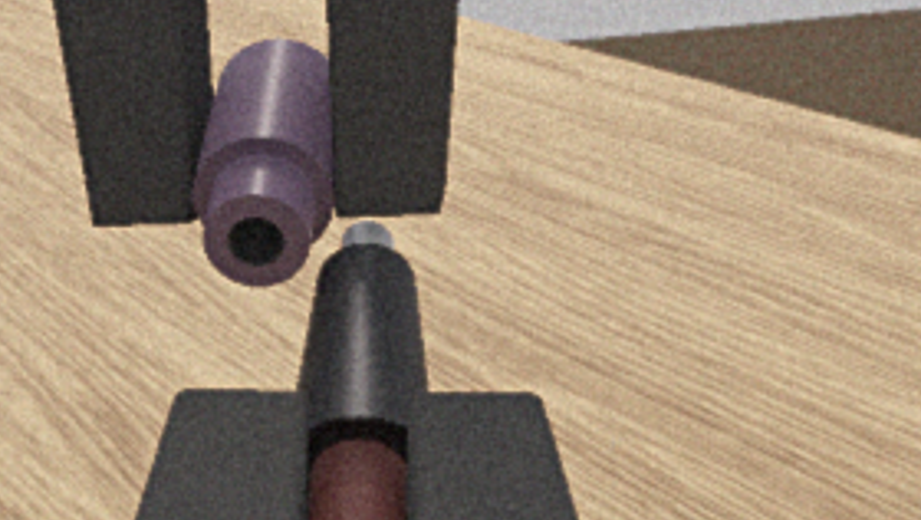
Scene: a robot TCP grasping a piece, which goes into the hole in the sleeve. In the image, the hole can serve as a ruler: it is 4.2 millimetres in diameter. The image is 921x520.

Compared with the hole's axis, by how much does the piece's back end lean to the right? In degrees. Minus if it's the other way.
+2

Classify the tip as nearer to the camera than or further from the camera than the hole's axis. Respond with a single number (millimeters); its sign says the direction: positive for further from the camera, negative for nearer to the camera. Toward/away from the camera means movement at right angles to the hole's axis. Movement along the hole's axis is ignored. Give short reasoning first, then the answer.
Tip at [367, 241], hole at [256, 241]
Gap along the axis ≈ 2.9 mm
Pushed straight in, it lands at [369, 221]
Its miss has a component of 34.4 px nearer to the camera
Scale that way ≈ 11.26 px/mm
Offset = 34.4 / 11.26 = 3.1 mm
Final answer: -3.1

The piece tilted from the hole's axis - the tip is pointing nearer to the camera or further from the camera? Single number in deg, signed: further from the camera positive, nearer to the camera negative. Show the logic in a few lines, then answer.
If it were straight, the piece would be seen about 31° from end-on
It's seen about 34° from end-on
Its back end leans 34 - 31 = 3° further from the camera, so its tip points nearer to the camera
Final answer: -3

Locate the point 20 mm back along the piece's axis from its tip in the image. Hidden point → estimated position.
[362, 410]

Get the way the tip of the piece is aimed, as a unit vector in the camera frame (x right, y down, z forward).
[0.03, -0.56, 0.83]

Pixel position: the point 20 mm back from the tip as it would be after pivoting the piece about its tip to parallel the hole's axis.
[354, 397]

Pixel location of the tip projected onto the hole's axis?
[252, 261]

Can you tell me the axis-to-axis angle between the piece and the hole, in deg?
4
